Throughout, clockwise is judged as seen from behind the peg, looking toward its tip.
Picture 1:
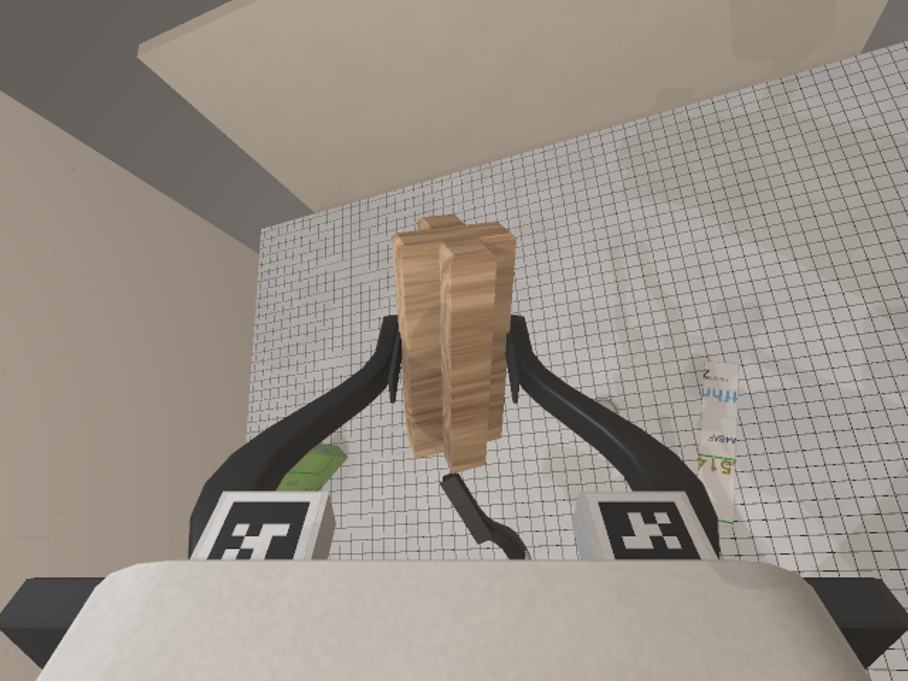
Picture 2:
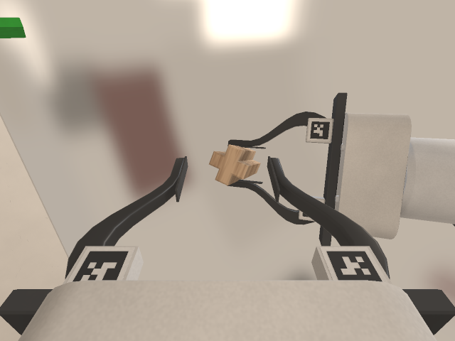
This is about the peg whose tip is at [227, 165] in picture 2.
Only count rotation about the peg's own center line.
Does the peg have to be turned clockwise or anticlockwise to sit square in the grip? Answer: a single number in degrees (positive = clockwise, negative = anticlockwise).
+18.2
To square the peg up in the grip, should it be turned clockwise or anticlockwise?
clockwise
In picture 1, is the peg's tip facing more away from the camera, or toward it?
away
